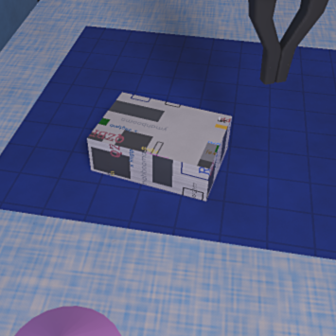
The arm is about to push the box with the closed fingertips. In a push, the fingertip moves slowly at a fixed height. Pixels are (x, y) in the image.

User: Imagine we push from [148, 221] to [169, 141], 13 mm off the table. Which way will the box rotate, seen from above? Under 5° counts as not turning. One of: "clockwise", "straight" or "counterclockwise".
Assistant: counterclockwise
